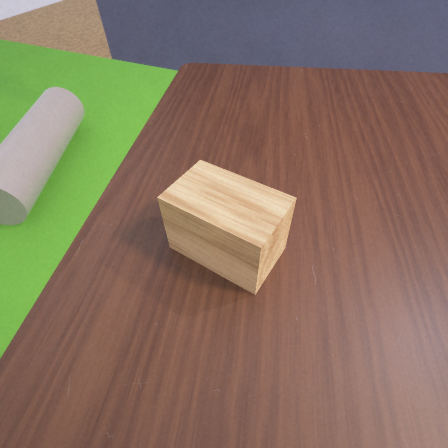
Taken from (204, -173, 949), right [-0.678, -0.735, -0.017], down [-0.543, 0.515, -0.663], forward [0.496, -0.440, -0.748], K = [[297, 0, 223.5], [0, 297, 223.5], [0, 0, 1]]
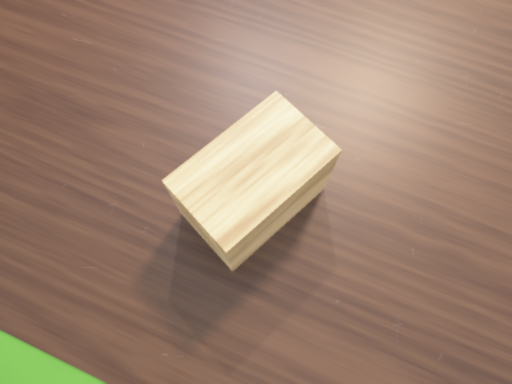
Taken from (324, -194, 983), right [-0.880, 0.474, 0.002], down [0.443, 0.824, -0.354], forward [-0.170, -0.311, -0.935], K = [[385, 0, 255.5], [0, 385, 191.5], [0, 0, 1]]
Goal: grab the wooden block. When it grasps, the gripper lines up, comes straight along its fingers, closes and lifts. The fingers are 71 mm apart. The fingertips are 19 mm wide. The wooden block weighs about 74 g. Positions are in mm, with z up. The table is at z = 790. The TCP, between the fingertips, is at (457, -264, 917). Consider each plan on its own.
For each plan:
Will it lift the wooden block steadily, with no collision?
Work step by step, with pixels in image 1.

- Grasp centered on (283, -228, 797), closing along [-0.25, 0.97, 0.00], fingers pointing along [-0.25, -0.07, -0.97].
Open fingertips: (166, 321) and (236, 233)
Their height above the table: 7 mm
Way in: a finger hits the wooden block at (209, 178).
Answer: No

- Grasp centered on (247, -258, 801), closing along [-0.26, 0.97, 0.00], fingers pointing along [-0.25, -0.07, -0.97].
Open fingertips: (255, 329) and (308, 237)
Their height above the table: 11 mm
Way in: clear.
The fingers overlap it by 39 mm from their tips.
Width at the pads: 41 mm
Once gripped, the pads press on it head-on.
Weight: about 74 g
Center of mass: (226, 225)
The pads can hold that.
Answer: Yes
